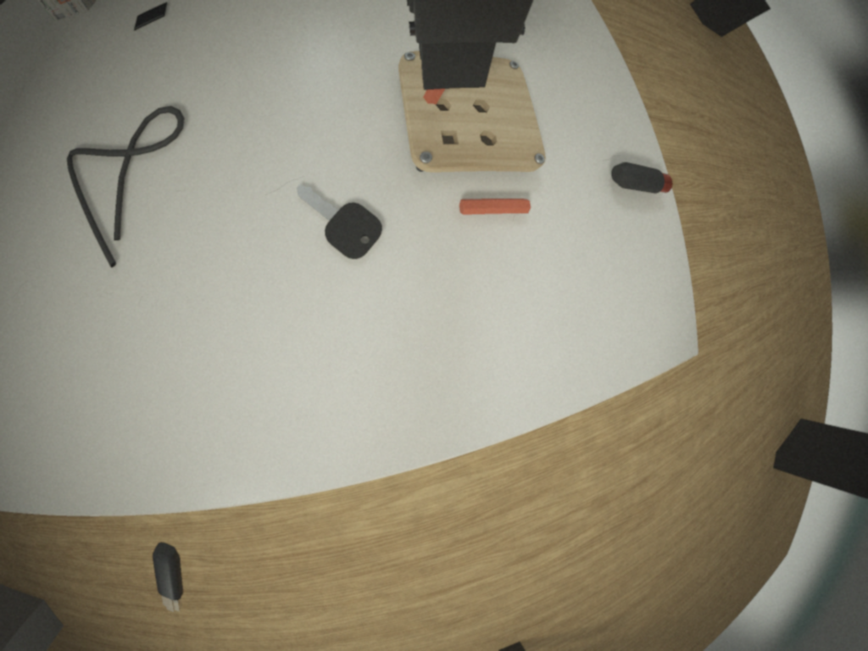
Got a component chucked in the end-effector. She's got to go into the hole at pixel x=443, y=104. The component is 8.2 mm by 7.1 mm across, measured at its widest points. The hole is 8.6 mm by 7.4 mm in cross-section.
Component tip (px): (431, 98)
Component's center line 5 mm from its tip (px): (434, 92)
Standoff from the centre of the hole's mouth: 7.3 mm
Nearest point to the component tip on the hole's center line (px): (447, 96)
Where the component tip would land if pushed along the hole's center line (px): (427, 105)
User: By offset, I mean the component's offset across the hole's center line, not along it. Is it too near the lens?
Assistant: Yes
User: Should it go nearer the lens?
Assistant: No
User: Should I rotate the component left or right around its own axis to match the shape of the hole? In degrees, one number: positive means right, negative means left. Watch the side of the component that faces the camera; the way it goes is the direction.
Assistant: 4
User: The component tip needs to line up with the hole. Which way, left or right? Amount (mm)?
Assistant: 6.8 mm right
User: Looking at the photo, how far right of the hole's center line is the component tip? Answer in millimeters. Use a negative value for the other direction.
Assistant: -6.8
